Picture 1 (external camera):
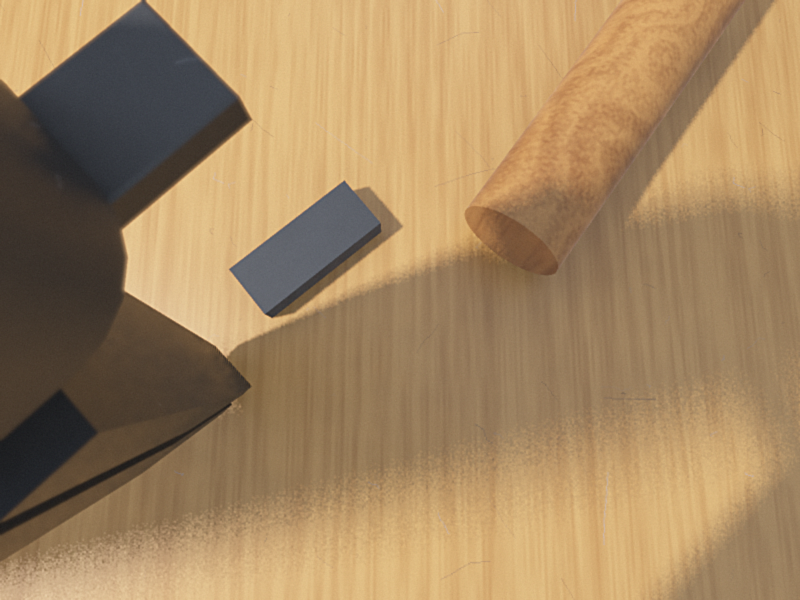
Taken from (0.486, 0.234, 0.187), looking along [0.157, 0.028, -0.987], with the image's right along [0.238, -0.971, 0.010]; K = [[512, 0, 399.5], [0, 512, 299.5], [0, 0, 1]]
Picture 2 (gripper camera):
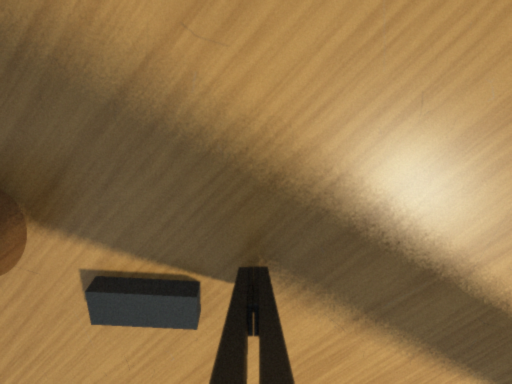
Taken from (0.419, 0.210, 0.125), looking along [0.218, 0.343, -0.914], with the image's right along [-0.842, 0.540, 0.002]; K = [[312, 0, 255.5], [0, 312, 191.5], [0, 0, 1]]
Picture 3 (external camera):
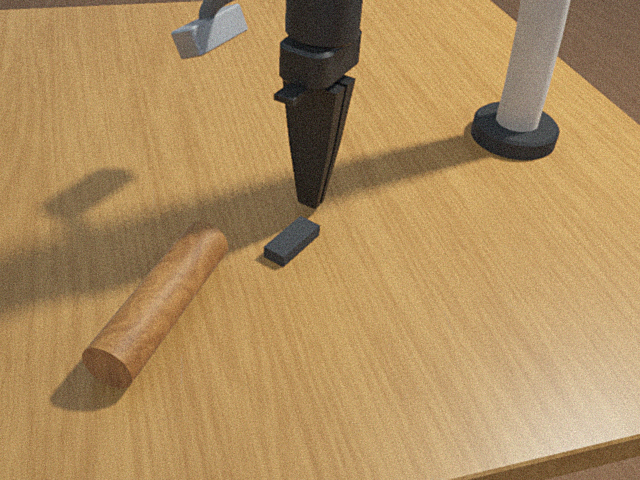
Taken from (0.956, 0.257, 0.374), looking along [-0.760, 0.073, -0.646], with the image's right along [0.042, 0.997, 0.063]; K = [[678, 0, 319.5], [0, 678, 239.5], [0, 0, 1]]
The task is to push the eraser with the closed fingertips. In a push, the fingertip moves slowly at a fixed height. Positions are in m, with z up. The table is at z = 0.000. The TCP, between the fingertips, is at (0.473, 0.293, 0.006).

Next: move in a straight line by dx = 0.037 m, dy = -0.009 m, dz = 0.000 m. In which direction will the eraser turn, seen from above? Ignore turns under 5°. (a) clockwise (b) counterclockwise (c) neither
c
